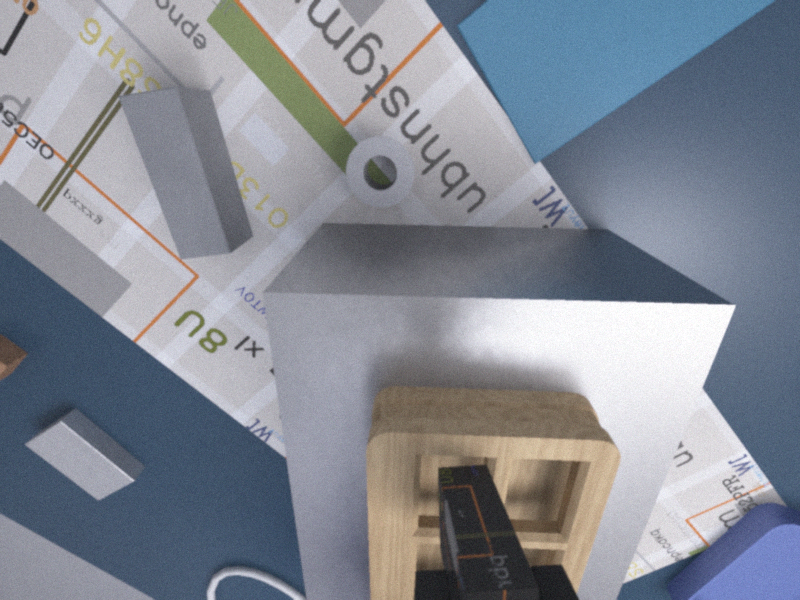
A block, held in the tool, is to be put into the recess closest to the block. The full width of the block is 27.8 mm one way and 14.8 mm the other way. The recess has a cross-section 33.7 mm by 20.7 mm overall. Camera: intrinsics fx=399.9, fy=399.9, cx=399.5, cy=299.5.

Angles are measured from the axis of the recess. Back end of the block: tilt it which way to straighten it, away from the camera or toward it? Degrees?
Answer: Away from the camera, 13°
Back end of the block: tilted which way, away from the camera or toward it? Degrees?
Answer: Toward the camera, 13°
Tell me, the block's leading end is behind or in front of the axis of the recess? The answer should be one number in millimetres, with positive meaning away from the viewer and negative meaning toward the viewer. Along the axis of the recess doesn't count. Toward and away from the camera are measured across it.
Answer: -3
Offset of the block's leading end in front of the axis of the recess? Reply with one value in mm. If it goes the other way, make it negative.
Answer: 3
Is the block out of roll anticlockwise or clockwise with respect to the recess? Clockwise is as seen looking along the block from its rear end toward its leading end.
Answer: anticlockwise
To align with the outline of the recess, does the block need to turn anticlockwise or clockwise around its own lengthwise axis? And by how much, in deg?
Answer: 3 degrees clockwise
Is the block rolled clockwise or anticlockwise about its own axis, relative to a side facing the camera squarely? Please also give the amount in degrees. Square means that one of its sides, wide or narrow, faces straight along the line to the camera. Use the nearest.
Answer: 13 degrees clockwise
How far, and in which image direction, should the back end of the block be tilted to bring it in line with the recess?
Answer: 6° to the left
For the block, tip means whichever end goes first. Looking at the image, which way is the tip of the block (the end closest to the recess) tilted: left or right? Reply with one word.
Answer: left
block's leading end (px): x=462, y=506
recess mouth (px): x=451, y=499
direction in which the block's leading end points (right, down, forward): [-0.04, -0.20, 0.98]
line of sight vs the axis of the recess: 51 degrees
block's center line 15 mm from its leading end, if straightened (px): x=468, y=555
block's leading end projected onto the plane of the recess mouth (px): x=461, y=492
